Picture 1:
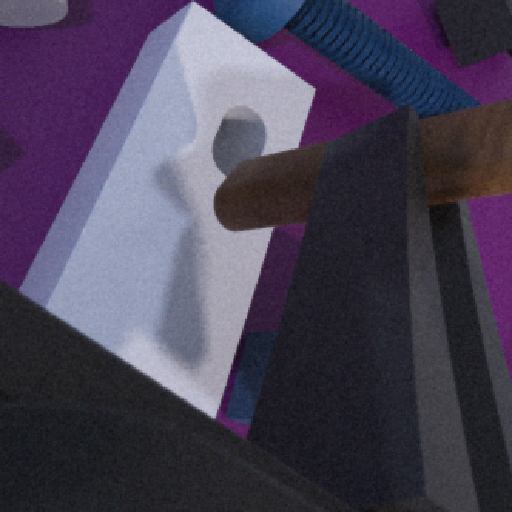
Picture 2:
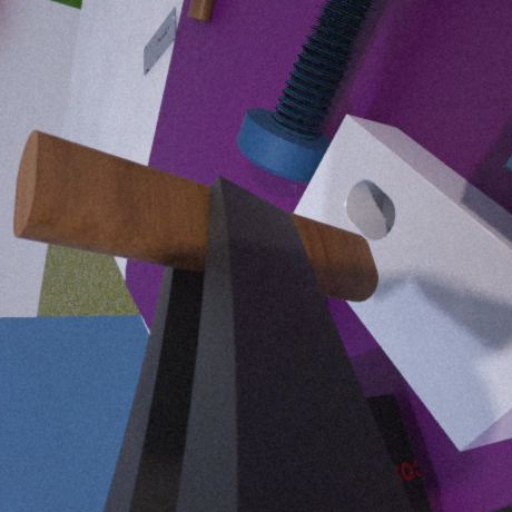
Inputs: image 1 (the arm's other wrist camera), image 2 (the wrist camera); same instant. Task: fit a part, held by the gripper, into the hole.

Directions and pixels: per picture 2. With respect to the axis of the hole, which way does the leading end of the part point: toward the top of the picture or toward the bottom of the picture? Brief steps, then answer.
Leading end at [355, 267]
50 mm back along its center line: [186, 223]
If it were straight, that would be at [171, 258]
The difference has a component of 36.7 px toward the top of the picture
At about 5.19 px/mm, that's 36.7 / 5.19 = 7.1 mm
Its rear end leans asin(7.1 / 50) = 8° that way, so its leading end points toward the bottom of the picture
Answer: down
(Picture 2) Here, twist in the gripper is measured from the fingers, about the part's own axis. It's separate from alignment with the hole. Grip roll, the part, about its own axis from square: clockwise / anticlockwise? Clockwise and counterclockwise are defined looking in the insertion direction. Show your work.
Across its leading end, its midline runs from [345, 236] to [365, 300]
Square in the fingers, that would run from [340, 241] to [371, 296]
So it's rolled about 13° clockwise
Answer: clockwise
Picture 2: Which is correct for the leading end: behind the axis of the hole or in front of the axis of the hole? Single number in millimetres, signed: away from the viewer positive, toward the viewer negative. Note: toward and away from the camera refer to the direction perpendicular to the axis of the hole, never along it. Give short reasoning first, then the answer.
Picture 2: leading end at [355, 267], hole at [368, 209]
Picture 1: leading end at [242, 194], hole at [240, 141]
Let g be the gap along the axis, d the offset away from picture 2's camera, and s the offset downward in picture 2
s ≈ 15.9 mm
In picture 2 it looks 0.7 mm out along the axis: 0.69 g + 0.73 d - 0.06 s = 0.7
In picture 1 it looks 10.6 mm across the axis (down is positive): -0.96 d - 0.27 s = 10.6
Solving: g = 18.8 mm, d = -15.5 mm
Answer: -15.5
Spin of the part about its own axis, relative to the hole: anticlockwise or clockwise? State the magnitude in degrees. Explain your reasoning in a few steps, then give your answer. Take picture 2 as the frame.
Across its leading end, its midline runs from [345, 236] to [365, 300]
Matched to the hole, that would run from [336, 244] to [375, 292]
So it's rolled about 22° clockwise
Answer: 22 deg clockwise
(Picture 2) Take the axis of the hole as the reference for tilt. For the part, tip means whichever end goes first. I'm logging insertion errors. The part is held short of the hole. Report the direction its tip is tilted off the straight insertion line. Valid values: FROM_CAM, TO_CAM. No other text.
FROM_CAM
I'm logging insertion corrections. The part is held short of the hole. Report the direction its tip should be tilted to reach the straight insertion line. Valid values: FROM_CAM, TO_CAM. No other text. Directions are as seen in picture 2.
TO_CAM
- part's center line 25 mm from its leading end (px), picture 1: [332, 177]
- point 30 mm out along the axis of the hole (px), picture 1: [316, 108]
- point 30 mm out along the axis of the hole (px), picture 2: [288, 198]
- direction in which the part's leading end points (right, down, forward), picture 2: [0.80, 0.18, 0.58]
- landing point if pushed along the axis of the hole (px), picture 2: [405, 269]
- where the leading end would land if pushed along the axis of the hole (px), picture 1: [197, 210]
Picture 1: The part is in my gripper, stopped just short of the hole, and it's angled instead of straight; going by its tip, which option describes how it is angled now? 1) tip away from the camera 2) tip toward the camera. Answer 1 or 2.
2
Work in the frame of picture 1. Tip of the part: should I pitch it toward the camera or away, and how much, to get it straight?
Away, 7°
